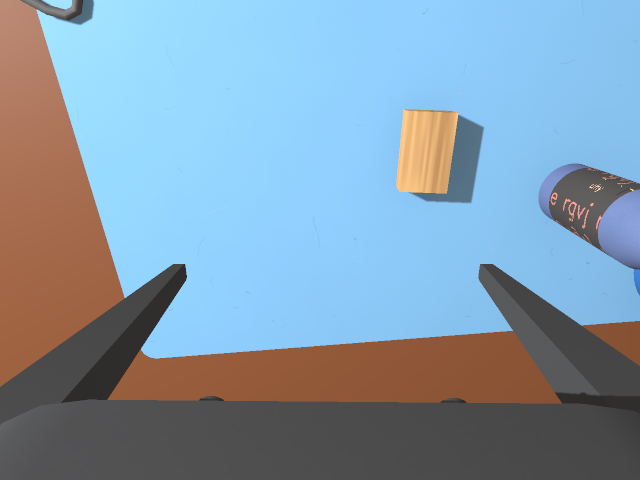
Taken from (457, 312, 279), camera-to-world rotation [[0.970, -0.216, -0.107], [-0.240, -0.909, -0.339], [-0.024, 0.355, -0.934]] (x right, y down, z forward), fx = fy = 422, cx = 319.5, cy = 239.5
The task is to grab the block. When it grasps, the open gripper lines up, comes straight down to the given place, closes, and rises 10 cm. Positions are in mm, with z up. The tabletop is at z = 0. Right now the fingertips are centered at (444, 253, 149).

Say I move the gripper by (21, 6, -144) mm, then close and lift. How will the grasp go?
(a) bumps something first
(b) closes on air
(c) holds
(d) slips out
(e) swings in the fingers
a

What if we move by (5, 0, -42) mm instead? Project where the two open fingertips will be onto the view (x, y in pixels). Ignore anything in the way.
(228, 227) and (459, 226)

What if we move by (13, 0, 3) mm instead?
(218, 267) and (521, 266)
